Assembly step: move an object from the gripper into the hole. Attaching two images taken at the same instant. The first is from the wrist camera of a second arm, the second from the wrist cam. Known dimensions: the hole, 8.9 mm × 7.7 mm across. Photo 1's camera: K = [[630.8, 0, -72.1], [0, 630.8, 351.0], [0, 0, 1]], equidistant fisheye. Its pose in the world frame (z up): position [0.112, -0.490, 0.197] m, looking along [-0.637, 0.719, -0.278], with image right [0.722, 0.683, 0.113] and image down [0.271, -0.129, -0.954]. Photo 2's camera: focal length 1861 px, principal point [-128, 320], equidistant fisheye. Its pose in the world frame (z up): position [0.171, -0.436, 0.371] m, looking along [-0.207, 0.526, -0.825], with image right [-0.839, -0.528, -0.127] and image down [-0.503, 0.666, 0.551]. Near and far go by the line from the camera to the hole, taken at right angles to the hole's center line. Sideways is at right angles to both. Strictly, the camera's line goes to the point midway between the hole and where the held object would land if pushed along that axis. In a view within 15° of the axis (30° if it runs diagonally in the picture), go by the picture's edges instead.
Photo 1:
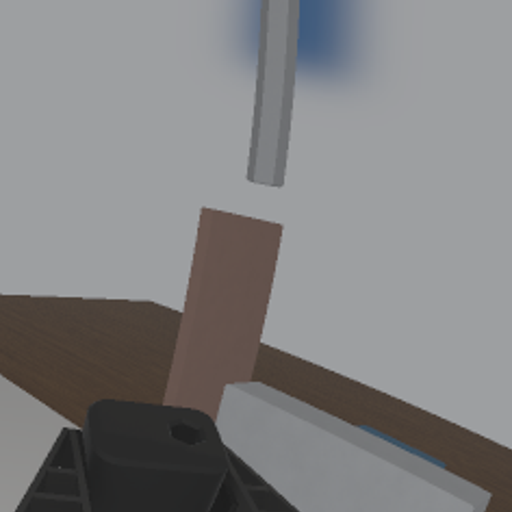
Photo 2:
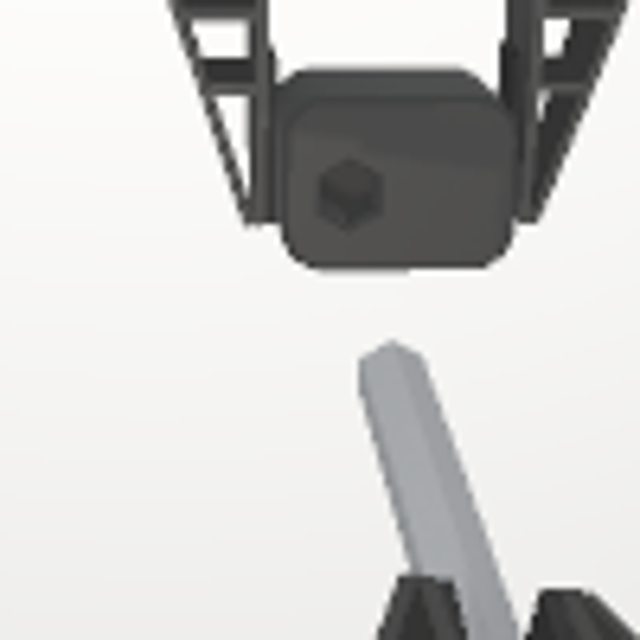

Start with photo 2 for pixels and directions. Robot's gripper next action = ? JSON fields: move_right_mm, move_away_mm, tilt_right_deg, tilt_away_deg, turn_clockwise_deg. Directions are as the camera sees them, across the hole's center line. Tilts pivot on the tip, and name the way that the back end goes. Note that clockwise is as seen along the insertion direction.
{"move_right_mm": 4.0, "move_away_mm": -2.0, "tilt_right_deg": 2, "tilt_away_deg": -9, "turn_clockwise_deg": 1}
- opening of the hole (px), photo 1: [187, 431]
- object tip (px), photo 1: [264, 184]
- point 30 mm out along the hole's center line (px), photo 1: [223, 319]
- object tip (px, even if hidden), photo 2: [389, 370]
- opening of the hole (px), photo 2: [349, 195]
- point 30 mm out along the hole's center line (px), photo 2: [379, 258]
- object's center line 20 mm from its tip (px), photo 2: [421, 469]
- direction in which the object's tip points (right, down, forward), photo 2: [0.08, -0.46, 0.88]
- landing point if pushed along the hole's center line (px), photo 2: [329, 219]
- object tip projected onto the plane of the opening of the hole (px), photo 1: [194, 423]
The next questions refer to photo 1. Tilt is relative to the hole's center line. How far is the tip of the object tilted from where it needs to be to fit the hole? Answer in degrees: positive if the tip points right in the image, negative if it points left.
+5°
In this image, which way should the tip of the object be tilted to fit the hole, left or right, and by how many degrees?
Left, 5 degrees
